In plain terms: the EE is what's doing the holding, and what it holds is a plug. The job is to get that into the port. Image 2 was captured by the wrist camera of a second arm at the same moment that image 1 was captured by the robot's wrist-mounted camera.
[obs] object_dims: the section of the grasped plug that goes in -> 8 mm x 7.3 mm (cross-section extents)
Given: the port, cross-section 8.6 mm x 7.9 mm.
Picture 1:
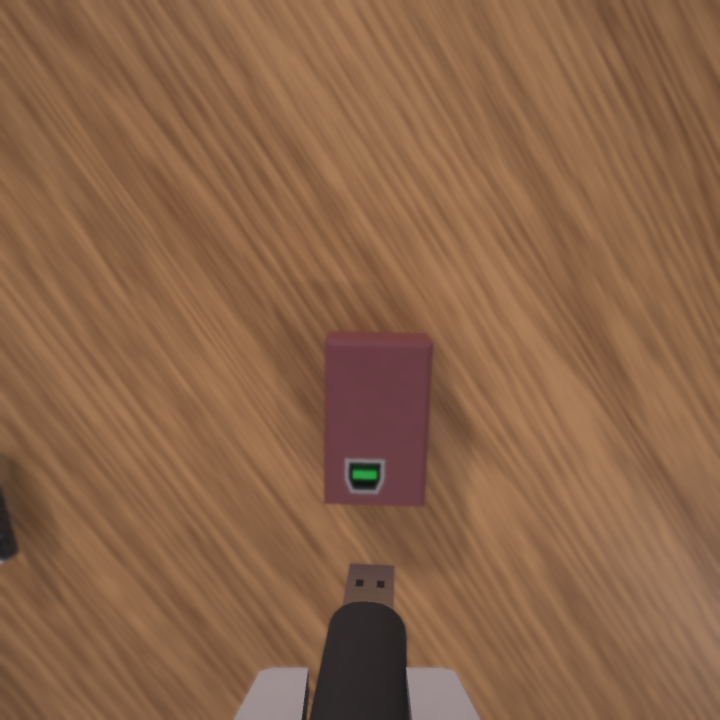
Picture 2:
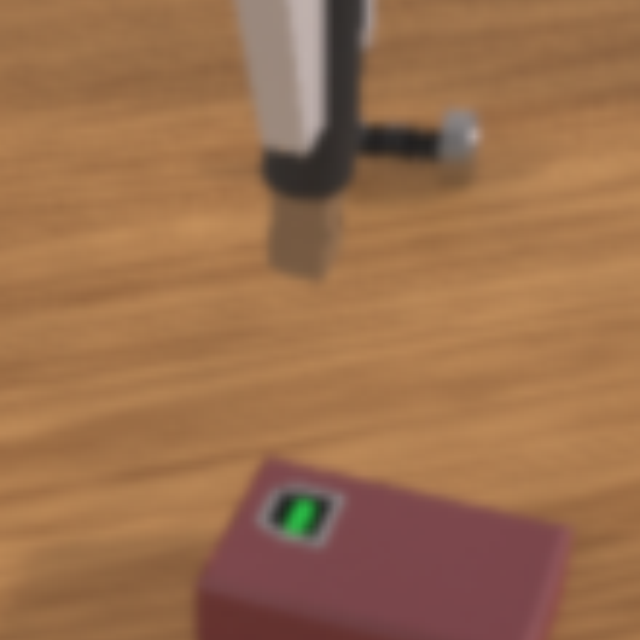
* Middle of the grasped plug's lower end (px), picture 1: (372, 581)
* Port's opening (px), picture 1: (364, 476)
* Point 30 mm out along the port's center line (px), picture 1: (362, 539)
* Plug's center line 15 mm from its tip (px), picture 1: (365, 645)
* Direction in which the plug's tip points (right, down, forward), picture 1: [0.09, -0.18, 0.98]
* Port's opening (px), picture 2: (299, 513)
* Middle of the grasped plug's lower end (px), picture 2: (303, 261)
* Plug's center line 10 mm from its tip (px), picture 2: (307, 190)
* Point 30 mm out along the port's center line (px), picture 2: (300, 345)
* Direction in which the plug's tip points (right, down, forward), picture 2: [0.01, 0.82, 0.57]
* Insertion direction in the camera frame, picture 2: [0.06, 0.79, 0.61]
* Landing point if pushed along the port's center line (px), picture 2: (301, 523)
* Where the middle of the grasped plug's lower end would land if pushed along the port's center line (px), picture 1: (371, 473)
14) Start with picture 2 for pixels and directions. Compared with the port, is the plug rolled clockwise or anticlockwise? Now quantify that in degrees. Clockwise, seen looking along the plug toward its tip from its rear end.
Anticlockwise, 1°
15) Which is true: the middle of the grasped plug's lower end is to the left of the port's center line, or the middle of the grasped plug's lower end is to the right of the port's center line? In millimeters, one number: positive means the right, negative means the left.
0
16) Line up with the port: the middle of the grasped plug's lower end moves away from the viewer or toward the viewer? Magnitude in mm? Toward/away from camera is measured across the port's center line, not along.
Away, 2 mm
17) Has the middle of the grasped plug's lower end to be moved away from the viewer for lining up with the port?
Yes
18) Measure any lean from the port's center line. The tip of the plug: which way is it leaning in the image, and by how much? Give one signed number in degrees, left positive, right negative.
3°
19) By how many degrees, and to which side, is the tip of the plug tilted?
3° to the left
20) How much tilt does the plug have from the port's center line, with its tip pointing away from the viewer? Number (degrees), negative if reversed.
-3
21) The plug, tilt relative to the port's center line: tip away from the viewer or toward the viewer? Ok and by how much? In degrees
Toward, 3°
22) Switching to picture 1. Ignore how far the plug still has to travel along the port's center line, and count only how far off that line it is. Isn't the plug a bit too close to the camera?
Yes
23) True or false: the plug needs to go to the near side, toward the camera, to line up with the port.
False
